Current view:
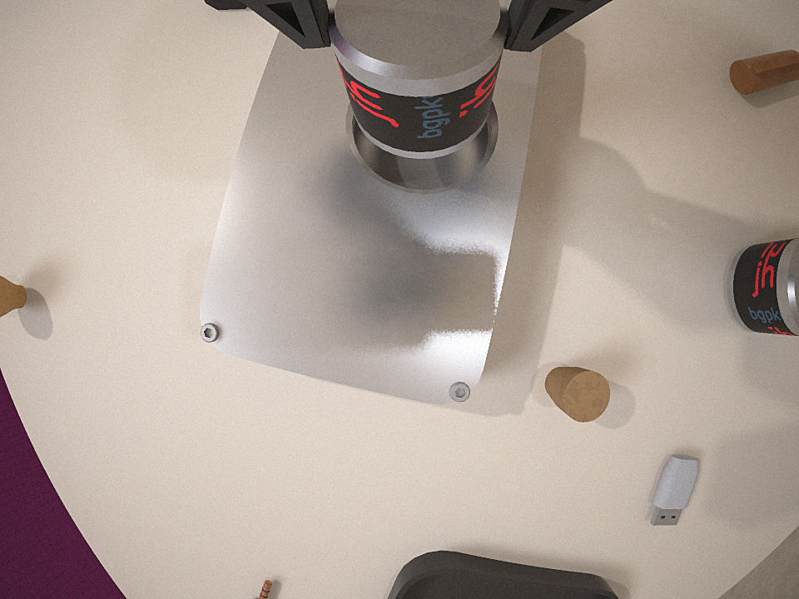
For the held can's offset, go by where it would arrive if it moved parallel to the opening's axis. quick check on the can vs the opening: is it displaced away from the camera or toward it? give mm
away from the camera, 1.6 mm

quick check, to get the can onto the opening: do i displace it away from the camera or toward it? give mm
toward the camera, 1.6 mm

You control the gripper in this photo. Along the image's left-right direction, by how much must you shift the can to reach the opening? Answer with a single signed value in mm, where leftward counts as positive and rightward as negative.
-1.1 mm

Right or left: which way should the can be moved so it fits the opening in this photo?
right

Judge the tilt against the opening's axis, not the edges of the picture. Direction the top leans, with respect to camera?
Away from the camera.

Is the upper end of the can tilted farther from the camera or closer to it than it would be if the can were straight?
farther

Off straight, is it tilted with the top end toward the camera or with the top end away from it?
Top away

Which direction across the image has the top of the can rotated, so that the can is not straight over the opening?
Left

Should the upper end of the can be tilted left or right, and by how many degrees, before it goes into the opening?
Right, 5 degrees

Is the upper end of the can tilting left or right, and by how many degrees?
Left, 5 degrees
